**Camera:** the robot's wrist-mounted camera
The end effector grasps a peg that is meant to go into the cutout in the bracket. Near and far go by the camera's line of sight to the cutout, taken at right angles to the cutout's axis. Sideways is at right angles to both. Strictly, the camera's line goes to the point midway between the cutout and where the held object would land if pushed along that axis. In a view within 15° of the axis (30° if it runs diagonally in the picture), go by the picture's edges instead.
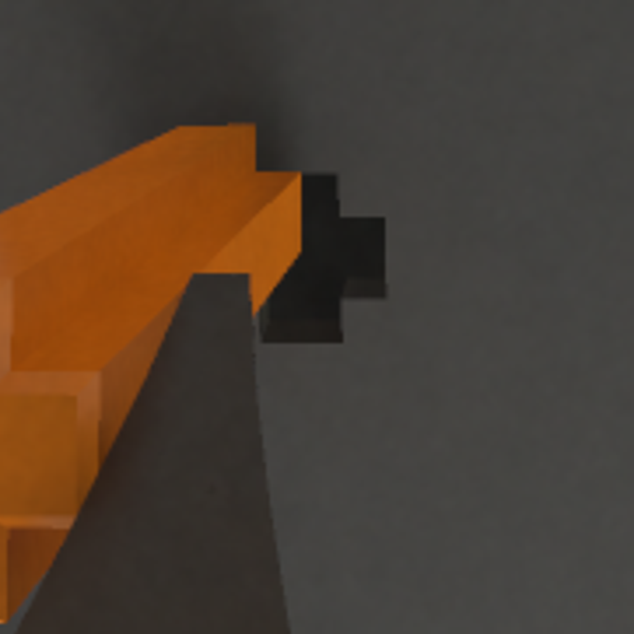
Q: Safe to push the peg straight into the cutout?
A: Not yet. Tilt the peg's back end 5 degrees right and 8 degrees farther from the camera, pivoting on its tip. Shift the peg 7.9 mm right and 1.5 mm farther from the camera. Then push it straight in.
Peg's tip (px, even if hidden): [220, 209]
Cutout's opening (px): [299, 258]
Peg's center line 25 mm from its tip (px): [144, 272]
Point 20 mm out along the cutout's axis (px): [260, 362]
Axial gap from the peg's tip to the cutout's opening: 1.2 mm
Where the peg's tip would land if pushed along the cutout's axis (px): [223, 204]
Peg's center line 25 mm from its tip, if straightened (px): [148, 334]
